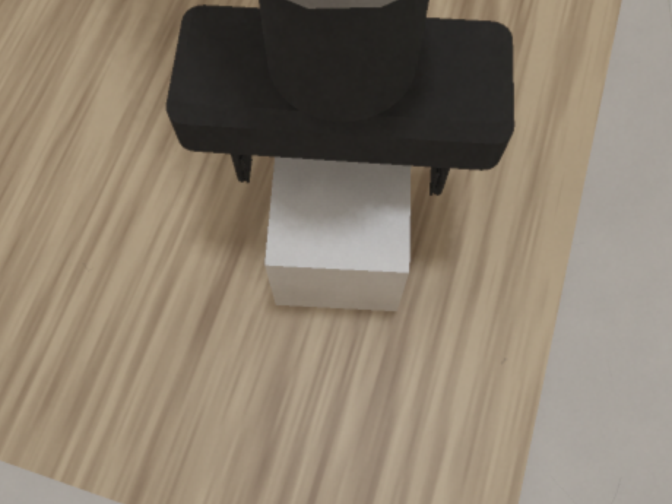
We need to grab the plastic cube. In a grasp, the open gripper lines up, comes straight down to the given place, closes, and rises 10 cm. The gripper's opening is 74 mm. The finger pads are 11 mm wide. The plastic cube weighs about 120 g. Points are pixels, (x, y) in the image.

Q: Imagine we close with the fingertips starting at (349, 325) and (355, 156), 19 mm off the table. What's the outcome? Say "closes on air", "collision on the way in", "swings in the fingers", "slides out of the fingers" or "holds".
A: holds
